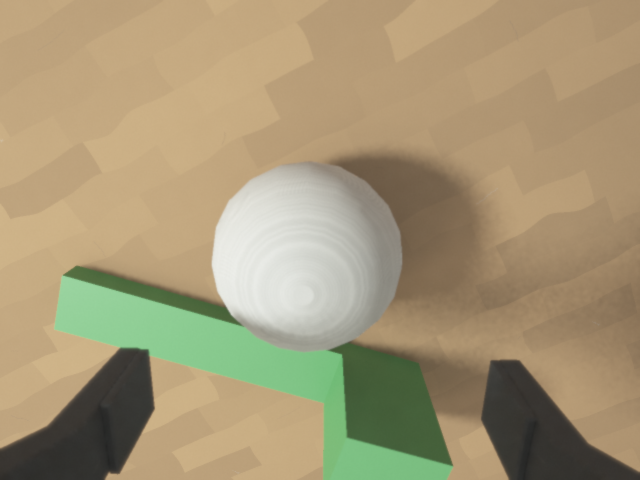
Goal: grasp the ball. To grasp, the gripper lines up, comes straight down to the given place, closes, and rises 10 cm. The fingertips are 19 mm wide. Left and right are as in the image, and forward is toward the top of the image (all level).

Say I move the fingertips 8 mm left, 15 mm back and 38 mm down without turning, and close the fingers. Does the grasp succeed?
No

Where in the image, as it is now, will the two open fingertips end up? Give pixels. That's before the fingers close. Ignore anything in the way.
(174, 349) and (422, 357)

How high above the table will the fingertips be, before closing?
39 mm
